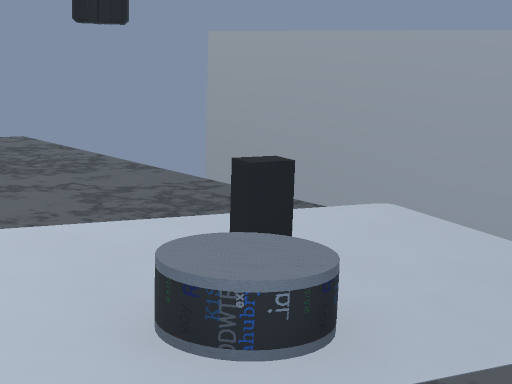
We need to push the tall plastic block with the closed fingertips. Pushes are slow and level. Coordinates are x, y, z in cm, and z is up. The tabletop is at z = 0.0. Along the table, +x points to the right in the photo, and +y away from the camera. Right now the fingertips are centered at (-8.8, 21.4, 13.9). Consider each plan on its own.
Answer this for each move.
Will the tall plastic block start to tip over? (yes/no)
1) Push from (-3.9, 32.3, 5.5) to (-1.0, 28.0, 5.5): yes
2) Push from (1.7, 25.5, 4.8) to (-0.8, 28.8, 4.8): yes
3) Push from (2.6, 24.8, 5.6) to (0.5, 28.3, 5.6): yes
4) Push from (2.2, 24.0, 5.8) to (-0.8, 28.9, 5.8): yes
